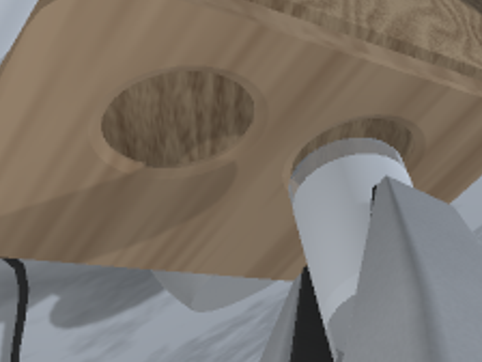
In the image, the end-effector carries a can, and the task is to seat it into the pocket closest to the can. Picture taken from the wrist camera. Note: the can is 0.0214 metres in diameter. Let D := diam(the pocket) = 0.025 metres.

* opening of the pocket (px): (355, 162)
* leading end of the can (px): (344, 172)
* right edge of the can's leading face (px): (389, 157)
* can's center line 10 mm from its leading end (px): (357, 213)
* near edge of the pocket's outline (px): (343, 127)
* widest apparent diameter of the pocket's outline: 127 px
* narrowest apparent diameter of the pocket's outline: 70 px
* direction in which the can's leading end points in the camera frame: [-0.30, -0.74, 0.60]
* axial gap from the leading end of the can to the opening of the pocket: 7.5 mm
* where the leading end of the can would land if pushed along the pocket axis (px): (333, 140)
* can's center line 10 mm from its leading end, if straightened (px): (359, 218)
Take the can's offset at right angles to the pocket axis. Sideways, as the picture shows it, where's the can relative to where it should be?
Too far left
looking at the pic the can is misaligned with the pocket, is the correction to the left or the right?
to the right
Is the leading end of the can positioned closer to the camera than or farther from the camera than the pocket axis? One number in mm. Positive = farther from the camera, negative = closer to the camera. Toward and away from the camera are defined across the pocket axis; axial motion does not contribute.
-9.4
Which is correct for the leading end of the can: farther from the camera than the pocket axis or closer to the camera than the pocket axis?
closer
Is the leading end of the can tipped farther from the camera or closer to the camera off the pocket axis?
farther
